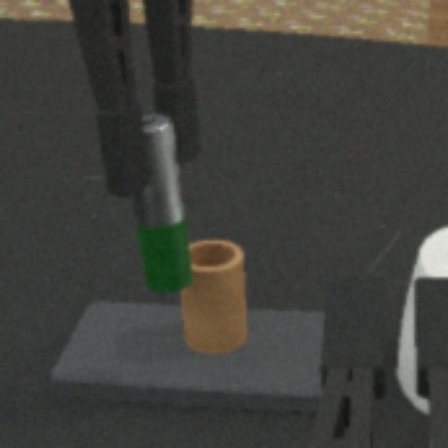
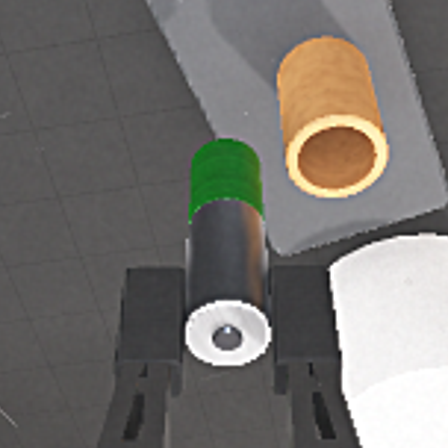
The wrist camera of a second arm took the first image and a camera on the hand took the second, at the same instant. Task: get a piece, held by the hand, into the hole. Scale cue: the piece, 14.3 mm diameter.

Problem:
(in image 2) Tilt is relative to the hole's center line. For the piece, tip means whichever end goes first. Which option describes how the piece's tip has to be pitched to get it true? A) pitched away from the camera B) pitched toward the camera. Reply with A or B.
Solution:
B
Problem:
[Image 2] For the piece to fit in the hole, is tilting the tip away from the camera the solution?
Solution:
No
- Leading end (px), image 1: [170, 282]
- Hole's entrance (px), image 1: [210, 254]
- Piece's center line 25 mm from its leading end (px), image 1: [158, 205]
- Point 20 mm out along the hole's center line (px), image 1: [207, 197]
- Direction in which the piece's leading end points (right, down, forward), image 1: [0.03, 0.88, 0.47]
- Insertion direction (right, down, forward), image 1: [-0.04, 0.87, 0.48]
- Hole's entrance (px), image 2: [336, 158]
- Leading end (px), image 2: [225, 167]
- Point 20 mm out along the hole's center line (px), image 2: [347, 221]
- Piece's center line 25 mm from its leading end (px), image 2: [226, 242]
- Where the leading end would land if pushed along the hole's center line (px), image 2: [225, 162]
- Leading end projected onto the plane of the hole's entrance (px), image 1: [170, 287]
